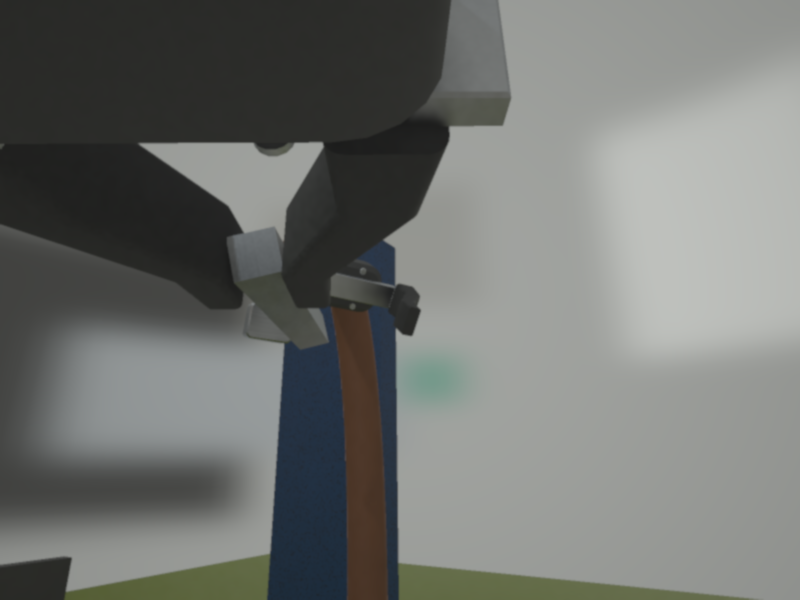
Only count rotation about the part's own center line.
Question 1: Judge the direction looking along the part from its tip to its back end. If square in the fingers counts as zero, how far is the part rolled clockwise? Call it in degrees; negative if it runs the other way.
+14

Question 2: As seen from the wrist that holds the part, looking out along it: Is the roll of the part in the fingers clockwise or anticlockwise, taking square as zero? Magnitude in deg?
14° anticlockwise

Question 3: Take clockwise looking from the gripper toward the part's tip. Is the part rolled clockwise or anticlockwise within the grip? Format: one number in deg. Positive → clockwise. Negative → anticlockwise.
-14

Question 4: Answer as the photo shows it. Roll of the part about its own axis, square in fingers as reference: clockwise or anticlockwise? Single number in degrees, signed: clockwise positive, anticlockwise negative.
-14
